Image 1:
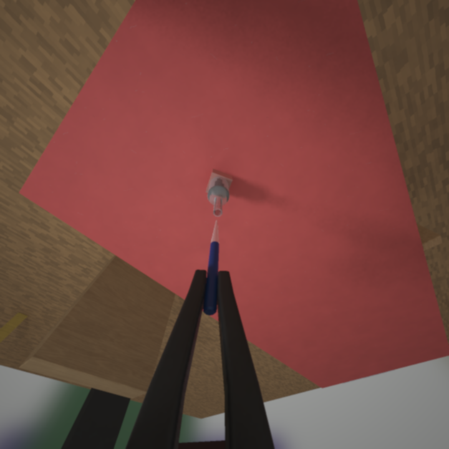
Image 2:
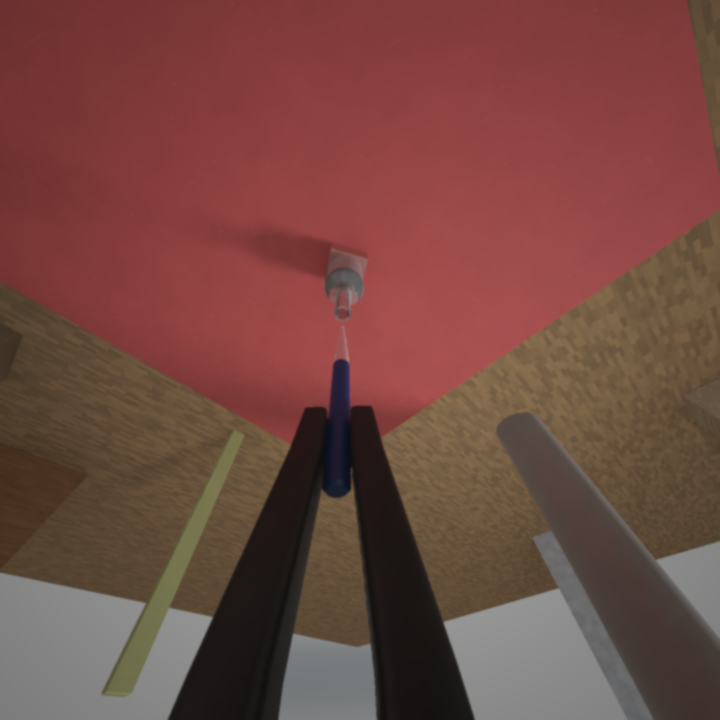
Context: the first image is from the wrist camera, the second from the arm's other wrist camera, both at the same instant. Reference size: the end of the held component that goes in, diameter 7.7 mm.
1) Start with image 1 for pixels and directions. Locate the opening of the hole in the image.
(217, 212)
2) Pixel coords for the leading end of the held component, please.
(216, 220)
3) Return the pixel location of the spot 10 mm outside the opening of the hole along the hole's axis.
(217, 216)
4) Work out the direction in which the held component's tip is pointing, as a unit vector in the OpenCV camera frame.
[0.00, -0.52, 0.86]
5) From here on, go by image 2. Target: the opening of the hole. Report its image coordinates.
(342, 314)
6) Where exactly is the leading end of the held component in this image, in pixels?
(342, 326)
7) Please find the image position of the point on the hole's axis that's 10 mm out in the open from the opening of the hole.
(341, 320)
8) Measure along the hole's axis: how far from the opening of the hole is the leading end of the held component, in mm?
19.8 mm
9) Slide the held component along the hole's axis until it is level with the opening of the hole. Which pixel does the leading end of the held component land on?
(343, 314)
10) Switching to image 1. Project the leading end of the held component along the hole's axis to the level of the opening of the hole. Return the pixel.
(217, 212)
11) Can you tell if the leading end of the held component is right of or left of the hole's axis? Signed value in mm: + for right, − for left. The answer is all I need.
-0.8
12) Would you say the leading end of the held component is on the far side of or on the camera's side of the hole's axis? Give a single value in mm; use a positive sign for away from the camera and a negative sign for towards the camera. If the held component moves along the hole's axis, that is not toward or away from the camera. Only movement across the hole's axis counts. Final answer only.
0.0
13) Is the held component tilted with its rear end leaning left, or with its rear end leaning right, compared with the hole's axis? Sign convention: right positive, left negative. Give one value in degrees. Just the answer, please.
-1
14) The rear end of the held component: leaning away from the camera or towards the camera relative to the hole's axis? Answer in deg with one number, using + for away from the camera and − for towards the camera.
1
